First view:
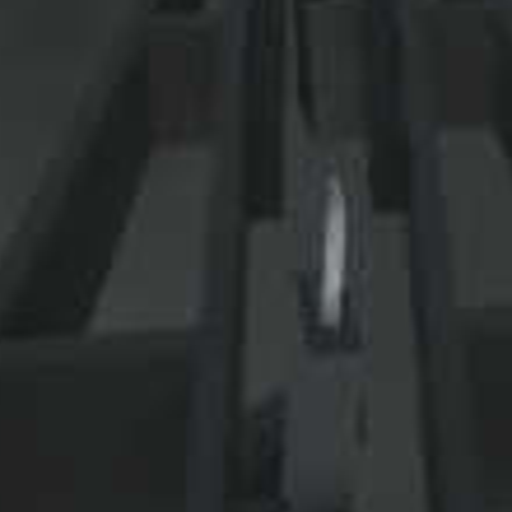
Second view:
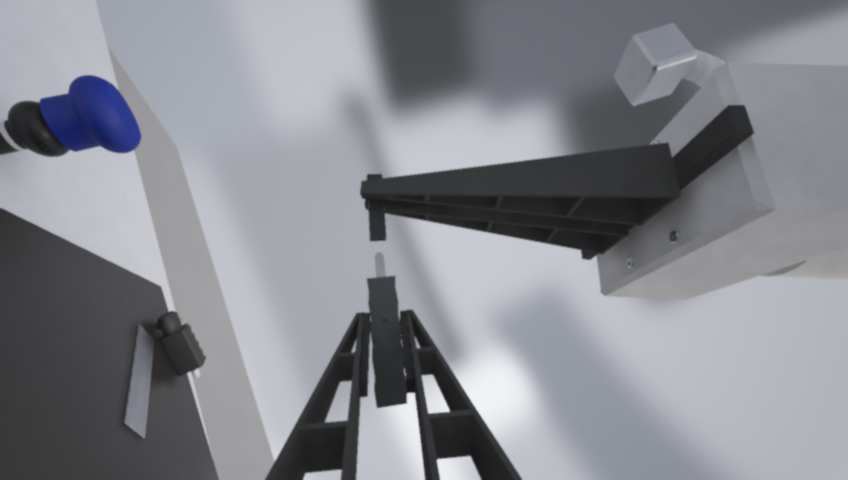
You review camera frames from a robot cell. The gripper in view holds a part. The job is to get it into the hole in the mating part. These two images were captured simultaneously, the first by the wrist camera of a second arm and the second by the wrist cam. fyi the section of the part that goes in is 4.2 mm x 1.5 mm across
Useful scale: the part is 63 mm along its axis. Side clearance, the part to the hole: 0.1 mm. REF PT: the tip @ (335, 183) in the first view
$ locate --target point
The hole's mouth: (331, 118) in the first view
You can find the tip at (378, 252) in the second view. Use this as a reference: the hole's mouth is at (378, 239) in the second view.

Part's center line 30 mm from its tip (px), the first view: (316, 485)
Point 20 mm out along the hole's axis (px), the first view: (342, 318)
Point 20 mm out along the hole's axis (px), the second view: (380, 282)
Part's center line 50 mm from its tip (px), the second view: (389, 369)
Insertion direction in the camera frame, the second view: [-0.10, -0.93, 0.34]
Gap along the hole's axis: 6.4 mm
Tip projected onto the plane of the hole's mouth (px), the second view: (378, 239)
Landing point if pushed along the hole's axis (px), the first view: (331, 118)

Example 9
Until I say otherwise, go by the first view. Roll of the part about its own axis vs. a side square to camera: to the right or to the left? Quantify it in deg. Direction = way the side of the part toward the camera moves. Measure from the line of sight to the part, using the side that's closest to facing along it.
Unclear from this view: somewhere between 2.0° right and 46.0° right. I'd look again from closer, or from another side.

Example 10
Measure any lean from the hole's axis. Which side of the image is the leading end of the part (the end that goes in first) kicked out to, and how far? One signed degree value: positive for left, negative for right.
-6.1°

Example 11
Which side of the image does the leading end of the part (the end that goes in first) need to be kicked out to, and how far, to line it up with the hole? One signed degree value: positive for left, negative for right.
6.1°

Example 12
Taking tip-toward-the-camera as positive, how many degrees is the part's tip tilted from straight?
-1.9 degrees

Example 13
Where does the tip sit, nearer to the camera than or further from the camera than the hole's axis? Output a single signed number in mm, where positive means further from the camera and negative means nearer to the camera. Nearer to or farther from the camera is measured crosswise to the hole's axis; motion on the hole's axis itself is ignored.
0.0

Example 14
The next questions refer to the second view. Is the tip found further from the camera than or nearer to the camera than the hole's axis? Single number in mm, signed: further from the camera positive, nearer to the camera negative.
0.0

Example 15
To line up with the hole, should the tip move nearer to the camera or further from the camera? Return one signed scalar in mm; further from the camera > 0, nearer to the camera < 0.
0.0
